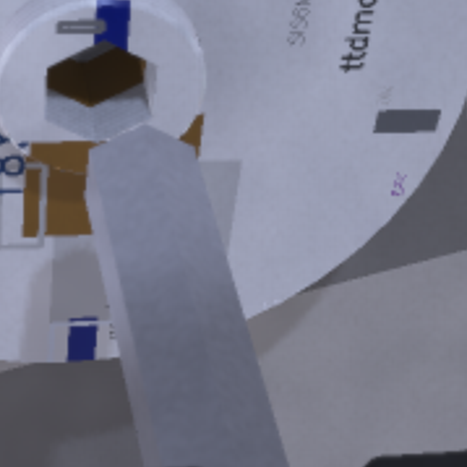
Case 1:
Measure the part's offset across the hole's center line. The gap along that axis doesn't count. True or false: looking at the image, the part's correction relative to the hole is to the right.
False

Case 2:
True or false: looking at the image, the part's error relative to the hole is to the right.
True

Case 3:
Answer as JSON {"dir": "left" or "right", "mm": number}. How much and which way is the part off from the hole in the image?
{"dir": "right", "mm": 2}

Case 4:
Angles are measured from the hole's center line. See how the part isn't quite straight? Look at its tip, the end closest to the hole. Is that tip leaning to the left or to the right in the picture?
Left

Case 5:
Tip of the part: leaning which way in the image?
Left

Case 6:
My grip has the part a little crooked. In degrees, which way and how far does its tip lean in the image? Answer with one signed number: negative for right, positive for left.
2°
